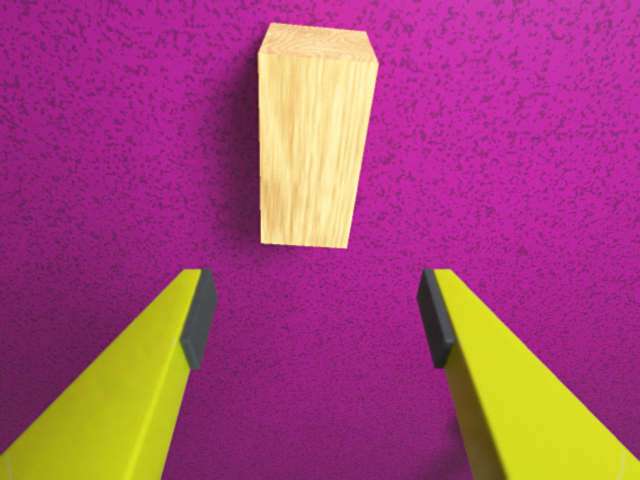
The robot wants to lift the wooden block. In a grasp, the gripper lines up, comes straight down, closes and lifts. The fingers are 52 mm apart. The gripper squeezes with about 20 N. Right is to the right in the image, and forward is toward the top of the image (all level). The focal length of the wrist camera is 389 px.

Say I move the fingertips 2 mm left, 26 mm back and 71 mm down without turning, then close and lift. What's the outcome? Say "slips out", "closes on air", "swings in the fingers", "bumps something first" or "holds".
holds
